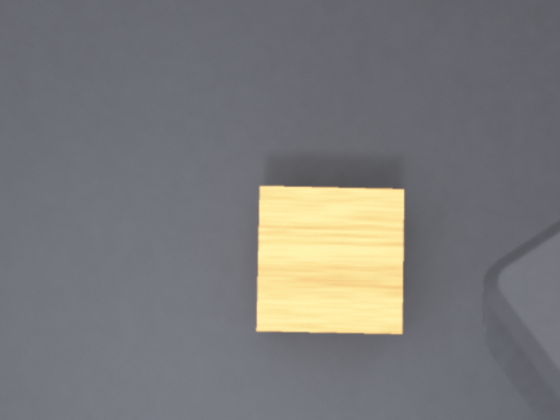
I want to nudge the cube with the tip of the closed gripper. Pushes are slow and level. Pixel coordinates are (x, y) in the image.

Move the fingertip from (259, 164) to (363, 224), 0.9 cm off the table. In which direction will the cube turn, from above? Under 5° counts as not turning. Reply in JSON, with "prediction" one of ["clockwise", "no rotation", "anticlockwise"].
{"prediction": "clockwise"}
